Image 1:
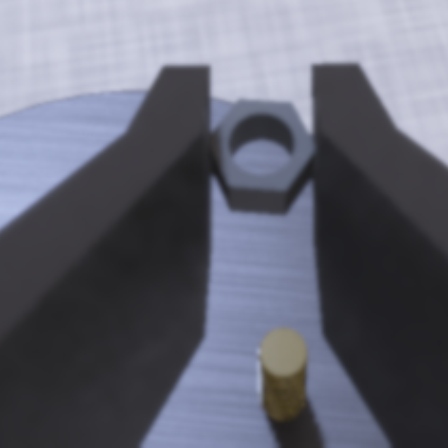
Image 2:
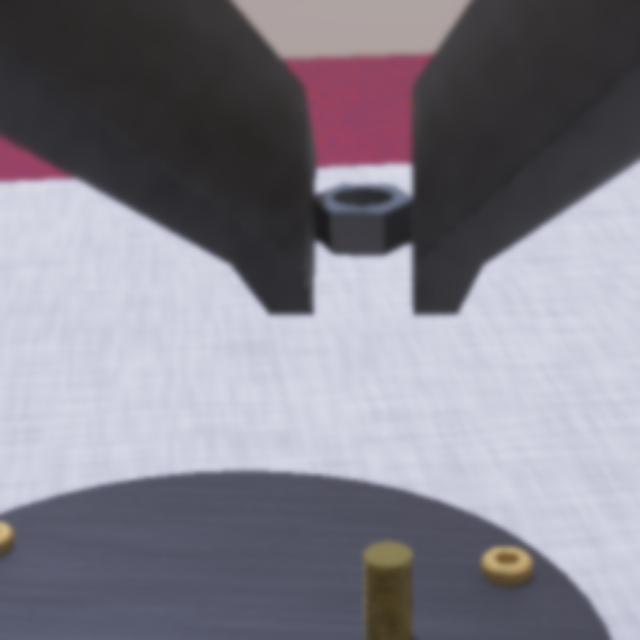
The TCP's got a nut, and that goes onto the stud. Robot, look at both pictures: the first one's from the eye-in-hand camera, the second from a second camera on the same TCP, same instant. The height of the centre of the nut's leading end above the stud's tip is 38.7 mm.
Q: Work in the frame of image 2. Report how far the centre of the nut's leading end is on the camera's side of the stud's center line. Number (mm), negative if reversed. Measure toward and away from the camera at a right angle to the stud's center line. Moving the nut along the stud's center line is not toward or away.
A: -0.1
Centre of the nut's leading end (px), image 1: [261, 170]
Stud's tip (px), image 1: [283, 351]
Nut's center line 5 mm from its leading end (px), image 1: [261, 143]
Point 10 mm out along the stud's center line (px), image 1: [283, 310]
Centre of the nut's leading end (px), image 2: [363, 242]
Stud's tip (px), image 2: [387, 553]
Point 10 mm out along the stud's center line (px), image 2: [387, 478]
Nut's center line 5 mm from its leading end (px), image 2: [362, 197]
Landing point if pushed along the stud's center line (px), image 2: [367, 553]
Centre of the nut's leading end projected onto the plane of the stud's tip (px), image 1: [263, 350]
